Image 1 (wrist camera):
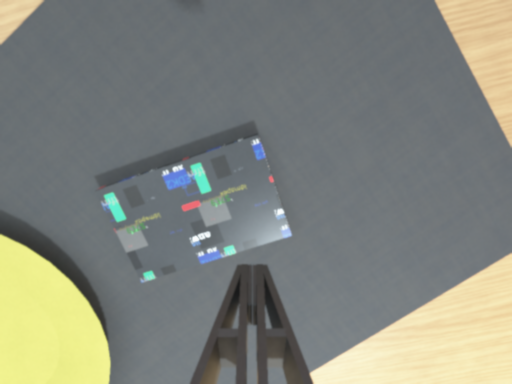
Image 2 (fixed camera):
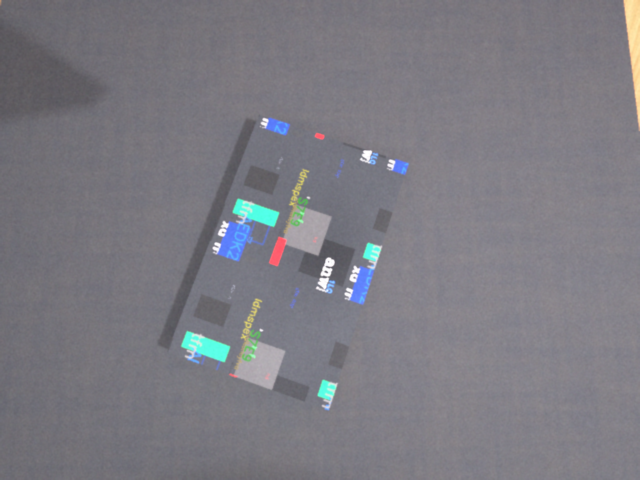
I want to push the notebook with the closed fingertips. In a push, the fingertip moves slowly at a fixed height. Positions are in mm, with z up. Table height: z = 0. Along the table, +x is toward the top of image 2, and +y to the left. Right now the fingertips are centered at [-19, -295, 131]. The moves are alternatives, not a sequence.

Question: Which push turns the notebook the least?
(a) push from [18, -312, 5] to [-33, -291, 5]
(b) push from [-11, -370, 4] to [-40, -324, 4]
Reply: (a)

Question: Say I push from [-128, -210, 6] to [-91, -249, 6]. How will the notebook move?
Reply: It slides along with almost no turn.

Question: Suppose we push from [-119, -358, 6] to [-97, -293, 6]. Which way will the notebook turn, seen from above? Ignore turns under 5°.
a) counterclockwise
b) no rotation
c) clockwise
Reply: c

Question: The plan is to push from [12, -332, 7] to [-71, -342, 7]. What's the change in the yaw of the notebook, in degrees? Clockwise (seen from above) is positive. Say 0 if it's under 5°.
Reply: 36

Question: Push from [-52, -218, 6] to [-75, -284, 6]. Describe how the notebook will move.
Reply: It slides, and turns counterclockwise by about 10° (seen from above).

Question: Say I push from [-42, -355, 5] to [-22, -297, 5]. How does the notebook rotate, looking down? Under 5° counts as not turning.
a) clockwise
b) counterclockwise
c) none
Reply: b

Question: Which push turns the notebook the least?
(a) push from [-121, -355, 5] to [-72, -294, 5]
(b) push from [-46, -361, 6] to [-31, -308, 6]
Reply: (a)

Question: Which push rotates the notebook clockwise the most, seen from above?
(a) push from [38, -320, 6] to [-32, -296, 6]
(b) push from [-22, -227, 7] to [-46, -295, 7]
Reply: (b)
